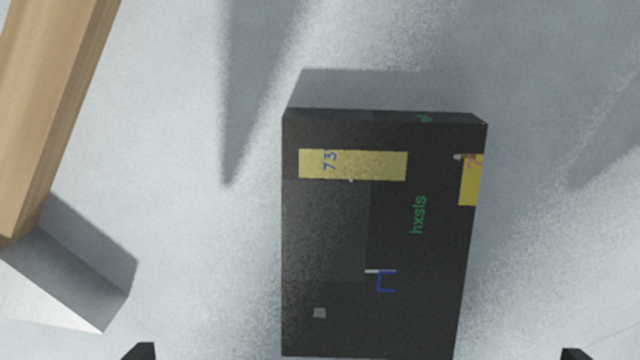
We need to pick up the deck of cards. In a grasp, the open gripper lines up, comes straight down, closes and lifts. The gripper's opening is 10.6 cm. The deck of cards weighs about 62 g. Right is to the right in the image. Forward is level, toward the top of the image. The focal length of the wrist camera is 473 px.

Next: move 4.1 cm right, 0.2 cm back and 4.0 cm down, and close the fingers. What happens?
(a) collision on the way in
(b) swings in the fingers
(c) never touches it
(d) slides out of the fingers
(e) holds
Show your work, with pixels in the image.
Open fingertips: (315, 278) and (625, 282)
Their height above the table: 0.5 cm
Way in: a finger hits the deck of cards at (314, 303).
Answer: a

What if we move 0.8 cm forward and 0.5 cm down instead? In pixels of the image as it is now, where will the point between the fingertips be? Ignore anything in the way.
(357, 316)

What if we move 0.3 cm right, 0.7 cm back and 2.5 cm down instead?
(361, 316)

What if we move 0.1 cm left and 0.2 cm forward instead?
(354, 347)
